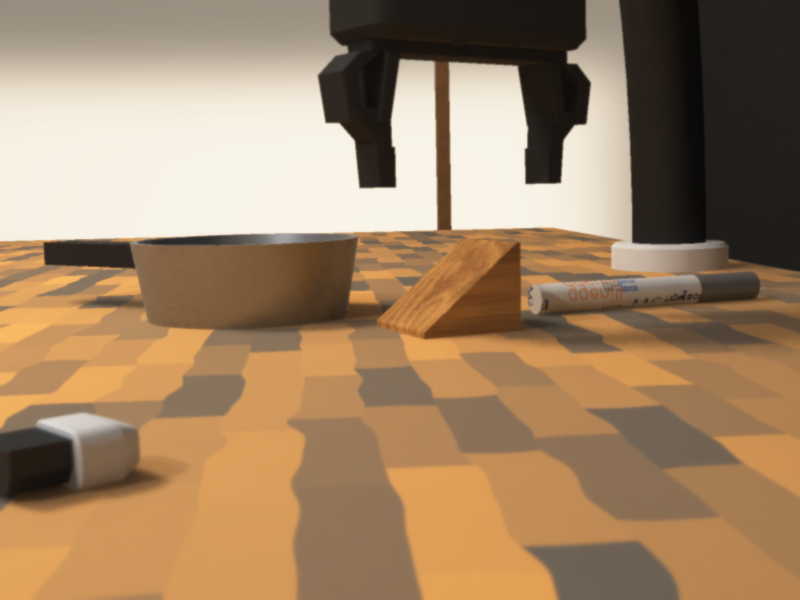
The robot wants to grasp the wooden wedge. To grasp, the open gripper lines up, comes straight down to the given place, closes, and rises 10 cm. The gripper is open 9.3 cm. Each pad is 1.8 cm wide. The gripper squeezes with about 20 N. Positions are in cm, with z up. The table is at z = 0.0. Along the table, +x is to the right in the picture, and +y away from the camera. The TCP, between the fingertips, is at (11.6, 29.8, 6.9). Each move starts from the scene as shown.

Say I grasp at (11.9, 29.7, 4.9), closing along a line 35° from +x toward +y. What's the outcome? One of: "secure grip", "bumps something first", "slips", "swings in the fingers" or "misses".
misses

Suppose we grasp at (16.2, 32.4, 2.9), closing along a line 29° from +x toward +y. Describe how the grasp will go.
A finger hits the wooden wedge on the way in.

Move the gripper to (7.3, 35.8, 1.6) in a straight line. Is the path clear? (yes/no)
no

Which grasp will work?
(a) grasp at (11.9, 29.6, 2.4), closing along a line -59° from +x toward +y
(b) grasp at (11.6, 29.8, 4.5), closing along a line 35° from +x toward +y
(a)
